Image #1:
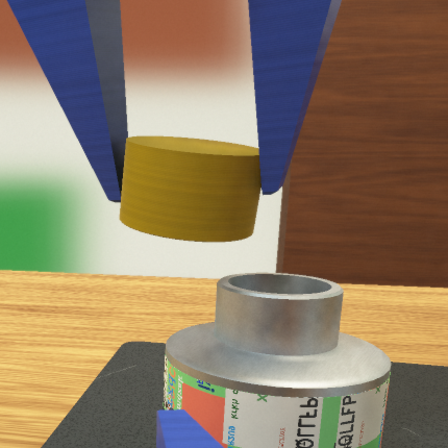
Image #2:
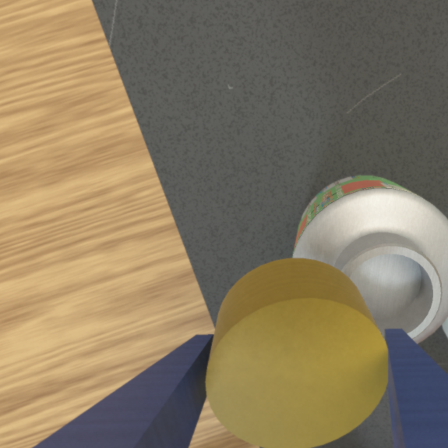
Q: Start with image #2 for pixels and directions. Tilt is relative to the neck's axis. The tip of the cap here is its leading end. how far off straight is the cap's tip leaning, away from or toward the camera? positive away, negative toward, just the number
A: -6°

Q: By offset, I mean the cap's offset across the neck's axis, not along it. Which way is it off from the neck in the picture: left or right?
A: Left

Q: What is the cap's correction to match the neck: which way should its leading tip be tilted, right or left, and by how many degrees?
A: Right, 6 degrees

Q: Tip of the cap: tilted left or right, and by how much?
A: Left by 6°
